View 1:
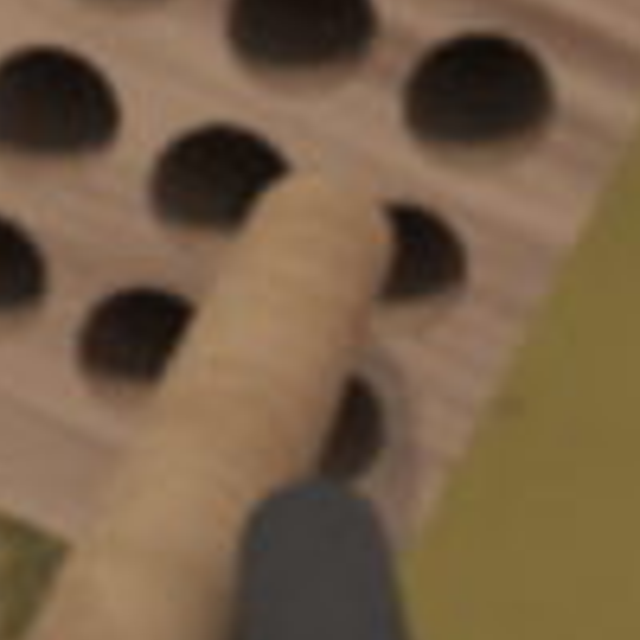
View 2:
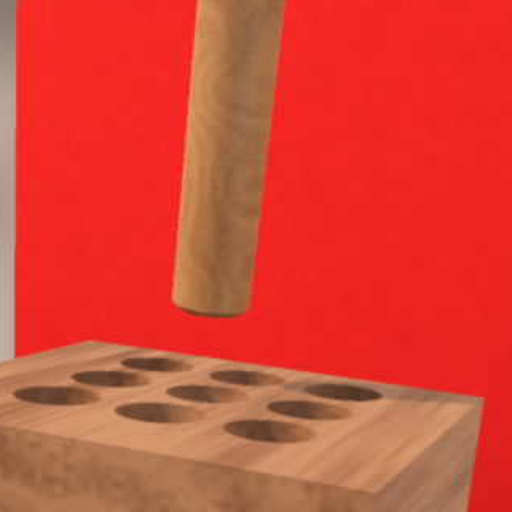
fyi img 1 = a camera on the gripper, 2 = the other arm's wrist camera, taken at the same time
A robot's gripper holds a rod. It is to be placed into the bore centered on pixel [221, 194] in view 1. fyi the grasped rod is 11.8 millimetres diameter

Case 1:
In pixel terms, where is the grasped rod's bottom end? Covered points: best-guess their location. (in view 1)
[321, 237]

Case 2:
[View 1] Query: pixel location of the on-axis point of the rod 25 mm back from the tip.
[264, 362]

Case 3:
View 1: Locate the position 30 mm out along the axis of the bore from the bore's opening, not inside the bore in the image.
[190, 323]

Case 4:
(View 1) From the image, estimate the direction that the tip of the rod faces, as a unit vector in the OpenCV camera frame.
[0.24, -0.42, 0.87]

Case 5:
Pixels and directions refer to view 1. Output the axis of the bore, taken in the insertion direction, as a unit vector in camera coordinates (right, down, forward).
[0.12, -0.40, 0.91]

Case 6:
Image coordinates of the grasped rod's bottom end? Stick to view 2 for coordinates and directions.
[210, 309]

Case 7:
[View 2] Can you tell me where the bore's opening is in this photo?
[207, 393]

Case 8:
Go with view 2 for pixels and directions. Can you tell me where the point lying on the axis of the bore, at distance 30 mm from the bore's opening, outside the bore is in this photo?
[222, 180]

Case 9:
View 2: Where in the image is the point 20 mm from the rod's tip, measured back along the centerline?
[224, 172]

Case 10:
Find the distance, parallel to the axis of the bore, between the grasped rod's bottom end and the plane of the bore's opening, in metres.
0.0111 m

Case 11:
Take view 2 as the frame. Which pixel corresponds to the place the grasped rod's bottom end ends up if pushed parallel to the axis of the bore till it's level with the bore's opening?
[205, 382]

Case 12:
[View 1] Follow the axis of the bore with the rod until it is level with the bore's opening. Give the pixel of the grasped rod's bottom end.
[327, 193]

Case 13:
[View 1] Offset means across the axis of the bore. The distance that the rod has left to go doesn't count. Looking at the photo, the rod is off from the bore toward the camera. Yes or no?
Yes

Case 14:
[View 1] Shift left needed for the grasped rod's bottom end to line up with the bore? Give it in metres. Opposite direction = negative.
0.0088

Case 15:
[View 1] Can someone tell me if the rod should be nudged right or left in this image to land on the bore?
It should be nudged left.

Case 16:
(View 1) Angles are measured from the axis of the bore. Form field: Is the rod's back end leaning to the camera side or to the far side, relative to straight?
The back end leans 3.0° to the far side.

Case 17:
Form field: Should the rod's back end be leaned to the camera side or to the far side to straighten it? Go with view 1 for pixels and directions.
The back end should be leaned 3.0° to the camera side.

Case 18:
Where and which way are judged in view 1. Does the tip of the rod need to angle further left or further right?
Further left

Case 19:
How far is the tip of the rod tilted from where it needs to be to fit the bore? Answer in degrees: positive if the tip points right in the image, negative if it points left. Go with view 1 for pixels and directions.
+6.6°

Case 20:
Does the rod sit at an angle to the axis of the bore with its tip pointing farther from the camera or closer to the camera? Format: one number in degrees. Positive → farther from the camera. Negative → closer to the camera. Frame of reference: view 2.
7.0

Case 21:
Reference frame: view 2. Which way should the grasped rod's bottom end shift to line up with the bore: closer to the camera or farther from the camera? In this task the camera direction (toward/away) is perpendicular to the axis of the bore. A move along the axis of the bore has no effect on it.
Closer

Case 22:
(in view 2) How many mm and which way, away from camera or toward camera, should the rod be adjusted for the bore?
8.9 mm toward the camera.
